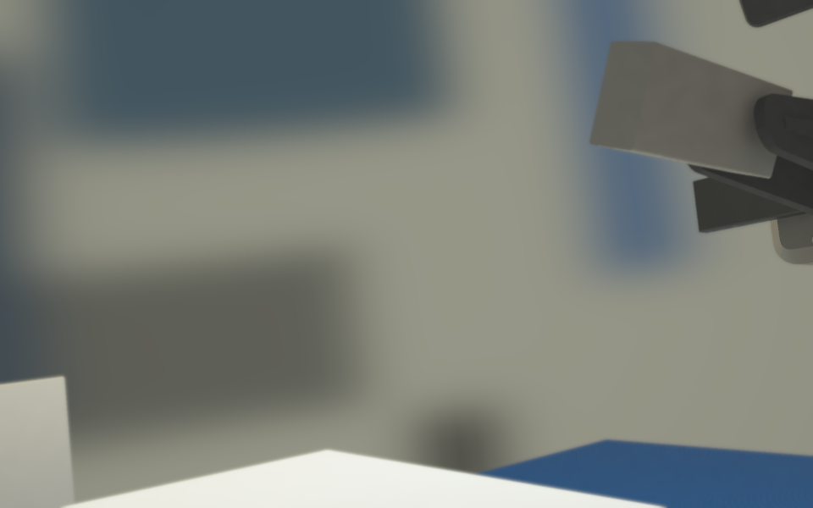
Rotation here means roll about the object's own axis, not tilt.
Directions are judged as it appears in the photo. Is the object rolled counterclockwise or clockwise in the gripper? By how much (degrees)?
23 degrees clockwise
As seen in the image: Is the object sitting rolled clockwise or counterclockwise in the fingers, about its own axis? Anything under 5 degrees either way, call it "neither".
clockwise
